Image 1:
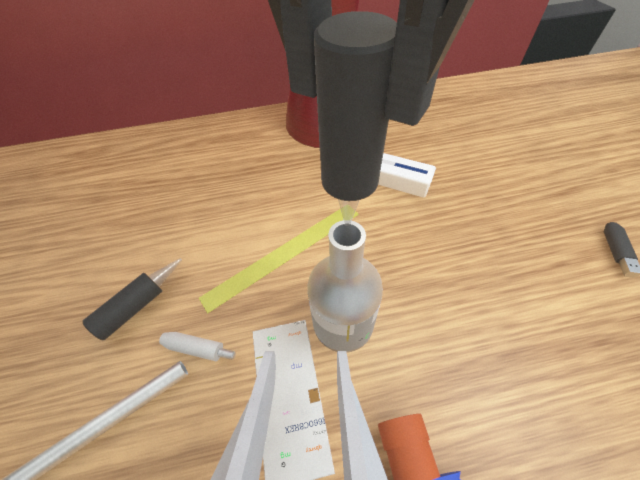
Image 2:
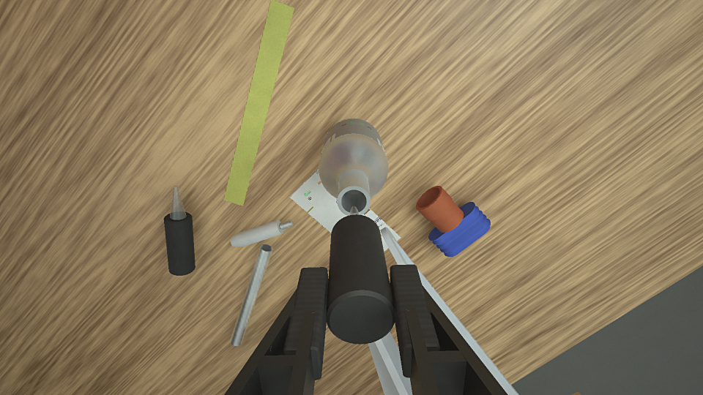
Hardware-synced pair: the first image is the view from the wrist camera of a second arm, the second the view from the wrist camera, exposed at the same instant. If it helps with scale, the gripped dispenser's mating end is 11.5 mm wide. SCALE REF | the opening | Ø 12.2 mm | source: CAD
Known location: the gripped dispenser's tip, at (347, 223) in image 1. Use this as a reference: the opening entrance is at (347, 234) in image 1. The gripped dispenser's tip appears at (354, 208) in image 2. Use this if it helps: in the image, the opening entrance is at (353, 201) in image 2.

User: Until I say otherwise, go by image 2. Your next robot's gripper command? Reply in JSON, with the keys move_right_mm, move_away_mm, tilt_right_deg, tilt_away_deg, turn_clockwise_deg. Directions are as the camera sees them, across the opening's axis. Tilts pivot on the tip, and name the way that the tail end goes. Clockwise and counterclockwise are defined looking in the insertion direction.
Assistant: {"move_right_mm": 0.0, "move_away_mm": -0.1, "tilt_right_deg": -1, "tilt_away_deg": -2, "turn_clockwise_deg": 0}
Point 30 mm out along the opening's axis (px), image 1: (349, 184)
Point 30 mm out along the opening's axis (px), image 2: (354, 230)
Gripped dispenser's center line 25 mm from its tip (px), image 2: (355, 235)
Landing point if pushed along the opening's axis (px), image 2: (353, 201)
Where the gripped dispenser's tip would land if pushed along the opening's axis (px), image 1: (346, 234)
